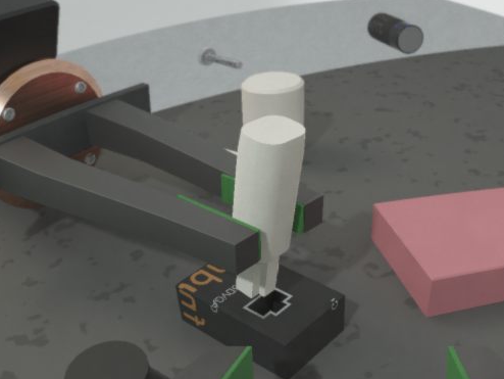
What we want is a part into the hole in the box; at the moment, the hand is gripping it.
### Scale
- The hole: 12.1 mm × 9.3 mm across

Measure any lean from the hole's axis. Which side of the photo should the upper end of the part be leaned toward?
The left.
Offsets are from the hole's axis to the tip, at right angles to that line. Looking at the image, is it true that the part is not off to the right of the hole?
Yes
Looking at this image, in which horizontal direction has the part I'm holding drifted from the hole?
To the left.
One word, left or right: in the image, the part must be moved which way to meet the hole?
right
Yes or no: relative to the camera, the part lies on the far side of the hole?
Yes
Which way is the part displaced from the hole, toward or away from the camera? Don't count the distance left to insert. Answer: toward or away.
away
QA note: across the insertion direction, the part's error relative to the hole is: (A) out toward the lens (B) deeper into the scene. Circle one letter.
B
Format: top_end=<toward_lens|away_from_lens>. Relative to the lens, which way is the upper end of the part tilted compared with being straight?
top_end=toward_lens
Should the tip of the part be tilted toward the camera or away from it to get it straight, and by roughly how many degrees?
Toward the camera, 5°
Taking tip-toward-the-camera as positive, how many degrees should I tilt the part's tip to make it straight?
5 degrees
